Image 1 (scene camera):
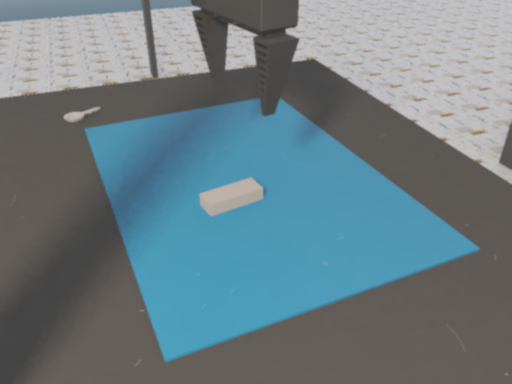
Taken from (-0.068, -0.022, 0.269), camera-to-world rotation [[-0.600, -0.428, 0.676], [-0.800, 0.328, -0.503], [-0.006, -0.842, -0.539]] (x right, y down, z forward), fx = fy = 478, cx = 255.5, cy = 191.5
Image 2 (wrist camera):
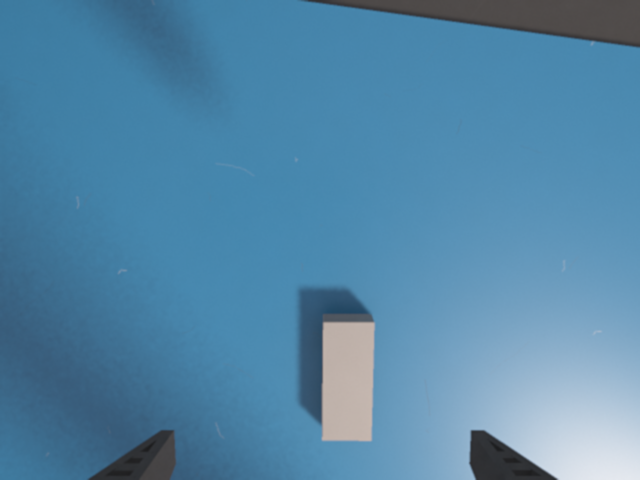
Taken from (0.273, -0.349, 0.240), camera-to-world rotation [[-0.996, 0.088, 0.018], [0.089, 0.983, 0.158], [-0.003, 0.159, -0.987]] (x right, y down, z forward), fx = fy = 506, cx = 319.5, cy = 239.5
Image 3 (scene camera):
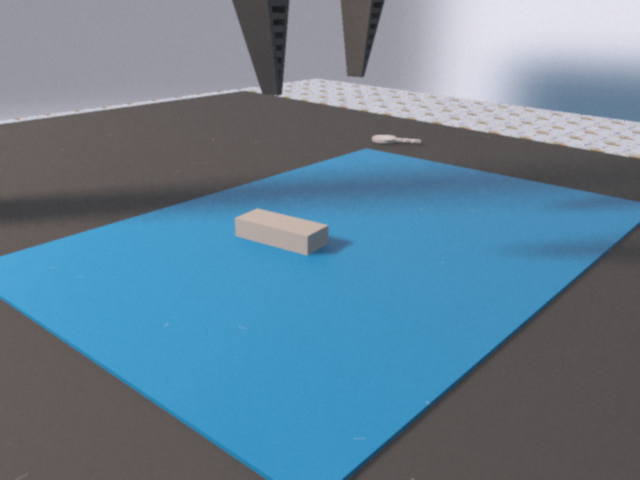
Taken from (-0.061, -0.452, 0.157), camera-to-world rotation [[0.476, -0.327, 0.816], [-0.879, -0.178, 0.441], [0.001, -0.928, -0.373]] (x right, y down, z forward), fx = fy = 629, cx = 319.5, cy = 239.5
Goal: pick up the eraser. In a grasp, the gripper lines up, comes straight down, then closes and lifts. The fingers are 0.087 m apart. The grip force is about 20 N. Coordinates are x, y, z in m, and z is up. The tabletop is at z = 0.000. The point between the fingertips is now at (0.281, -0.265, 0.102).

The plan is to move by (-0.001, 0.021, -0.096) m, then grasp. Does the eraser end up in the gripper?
Yes
